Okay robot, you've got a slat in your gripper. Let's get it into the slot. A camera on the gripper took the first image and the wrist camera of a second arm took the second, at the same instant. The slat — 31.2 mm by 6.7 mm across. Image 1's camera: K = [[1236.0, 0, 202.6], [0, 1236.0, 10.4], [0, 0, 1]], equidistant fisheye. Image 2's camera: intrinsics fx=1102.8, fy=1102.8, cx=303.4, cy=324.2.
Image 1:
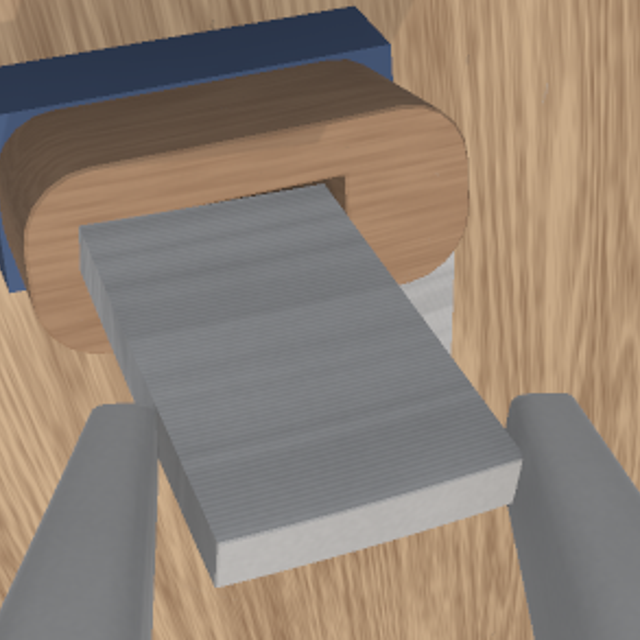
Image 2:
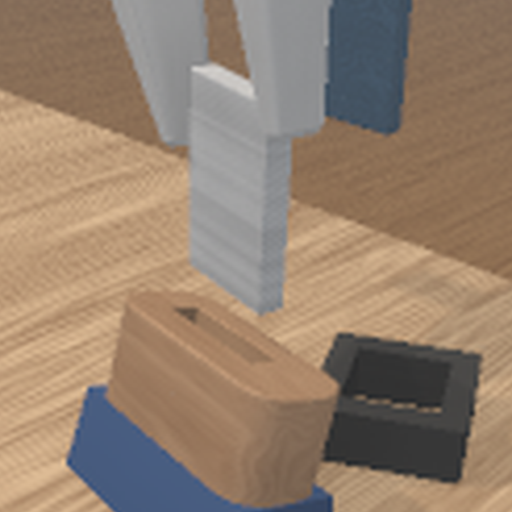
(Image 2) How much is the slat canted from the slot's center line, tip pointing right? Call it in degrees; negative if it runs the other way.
10

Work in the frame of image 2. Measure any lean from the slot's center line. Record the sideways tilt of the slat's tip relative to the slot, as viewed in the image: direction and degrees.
Right, 10°

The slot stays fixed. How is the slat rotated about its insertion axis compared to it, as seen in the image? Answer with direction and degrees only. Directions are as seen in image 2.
clockwise 3 degrees

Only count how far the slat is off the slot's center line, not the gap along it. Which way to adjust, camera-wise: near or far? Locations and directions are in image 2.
Near.

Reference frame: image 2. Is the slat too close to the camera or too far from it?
Too far

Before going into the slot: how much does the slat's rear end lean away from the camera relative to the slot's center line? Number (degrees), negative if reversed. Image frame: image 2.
-10

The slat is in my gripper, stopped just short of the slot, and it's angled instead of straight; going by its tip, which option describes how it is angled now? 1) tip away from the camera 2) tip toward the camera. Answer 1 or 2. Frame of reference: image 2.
1
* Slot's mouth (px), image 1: (233,228)
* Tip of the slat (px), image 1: (203,226)
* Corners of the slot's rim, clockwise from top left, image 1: (109,224), (345,175), (348,230), (117,281)
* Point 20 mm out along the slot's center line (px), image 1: (286,289)
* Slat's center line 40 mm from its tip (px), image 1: (335,455)
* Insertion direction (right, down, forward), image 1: [-0.29, -0.20, 0.94]
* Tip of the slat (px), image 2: (234,285)
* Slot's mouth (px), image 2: (223,333)
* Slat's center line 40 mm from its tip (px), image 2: (239,126)
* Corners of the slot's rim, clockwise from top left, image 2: (171,307), (198,306), (278,360), (251,362)
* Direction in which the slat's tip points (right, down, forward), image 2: [-0.06, 0.87, 0.48]
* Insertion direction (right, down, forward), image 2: [-0.24, 0.92, 0.32]
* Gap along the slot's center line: 9.4 mm
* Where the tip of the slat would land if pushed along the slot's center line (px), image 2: (225,321)
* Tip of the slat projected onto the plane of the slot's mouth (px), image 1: (182,200)

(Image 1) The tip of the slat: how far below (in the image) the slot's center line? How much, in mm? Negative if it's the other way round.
-4.8

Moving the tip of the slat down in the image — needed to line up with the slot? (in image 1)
Yes
